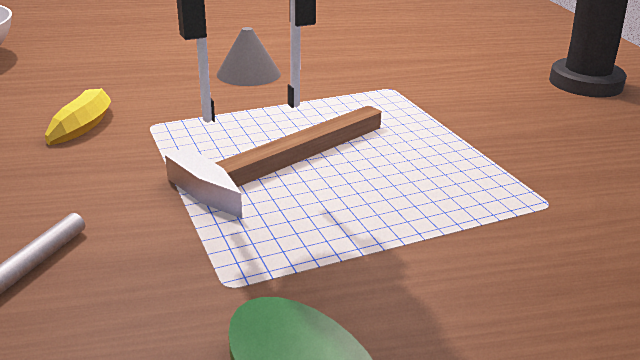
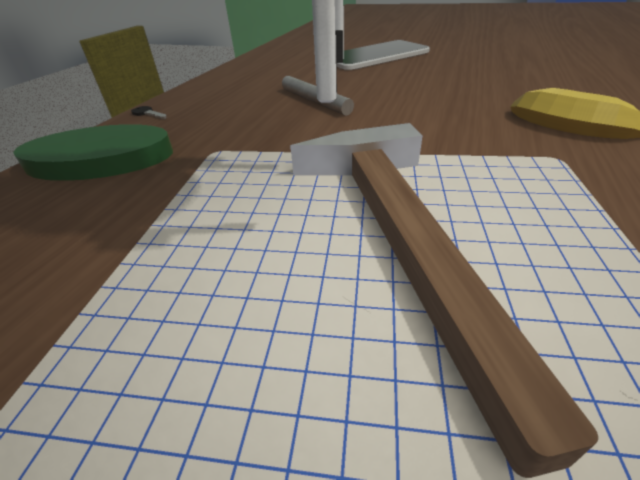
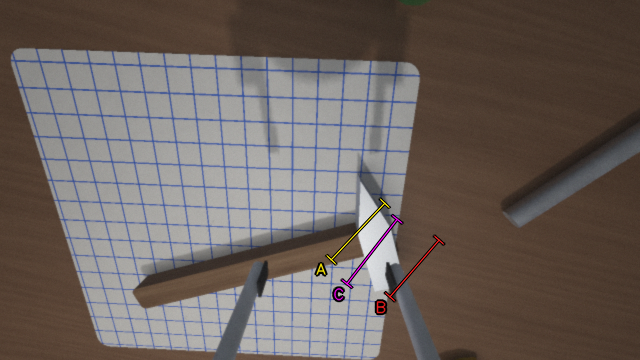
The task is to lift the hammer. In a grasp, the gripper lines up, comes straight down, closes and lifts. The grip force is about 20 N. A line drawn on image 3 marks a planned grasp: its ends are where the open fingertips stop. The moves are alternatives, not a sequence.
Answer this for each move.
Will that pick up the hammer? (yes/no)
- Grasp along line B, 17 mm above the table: no
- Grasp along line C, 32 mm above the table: no
